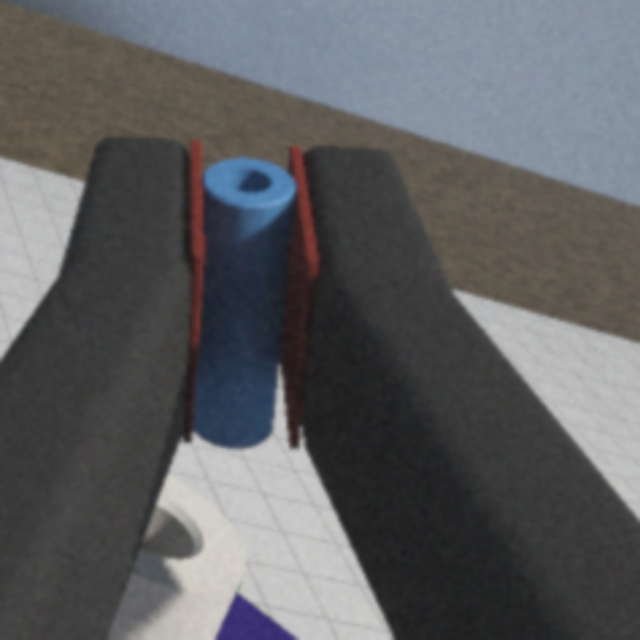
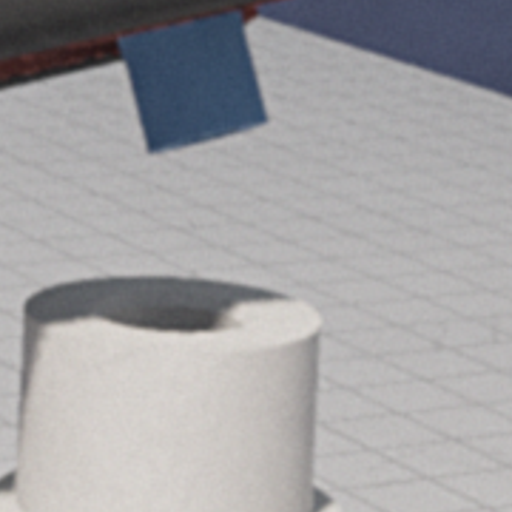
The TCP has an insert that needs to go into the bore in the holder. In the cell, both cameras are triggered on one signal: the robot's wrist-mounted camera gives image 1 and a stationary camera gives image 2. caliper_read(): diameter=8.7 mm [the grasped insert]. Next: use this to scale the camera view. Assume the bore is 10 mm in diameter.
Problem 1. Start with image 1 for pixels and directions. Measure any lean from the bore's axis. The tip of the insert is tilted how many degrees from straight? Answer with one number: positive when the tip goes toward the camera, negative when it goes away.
-17°

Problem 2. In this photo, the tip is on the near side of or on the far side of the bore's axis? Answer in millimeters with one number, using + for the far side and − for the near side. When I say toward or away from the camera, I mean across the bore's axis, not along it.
+1.8

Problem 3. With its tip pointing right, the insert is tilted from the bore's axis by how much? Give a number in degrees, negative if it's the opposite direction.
+15

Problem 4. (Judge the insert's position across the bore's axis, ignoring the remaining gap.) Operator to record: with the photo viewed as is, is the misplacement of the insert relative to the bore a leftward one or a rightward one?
Rightward

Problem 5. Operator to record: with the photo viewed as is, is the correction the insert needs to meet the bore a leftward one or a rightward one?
Leftward
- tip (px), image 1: (230, 419)
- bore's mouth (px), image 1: (151, 521)
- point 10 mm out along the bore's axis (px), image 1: (188, 437)
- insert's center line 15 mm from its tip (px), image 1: (240, 295)
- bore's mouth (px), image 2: (172, 311)
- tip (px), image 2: (208, 138)
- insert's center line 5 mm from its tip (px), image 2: (190, 67)
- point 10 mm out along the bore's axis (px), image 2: (178, 169)
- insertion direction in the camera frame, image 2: [-0.04, 1.00, 0.04]
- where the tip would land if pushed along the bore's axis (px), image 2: (200, 324)
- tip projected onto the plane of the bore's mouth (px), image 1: (183, 527)
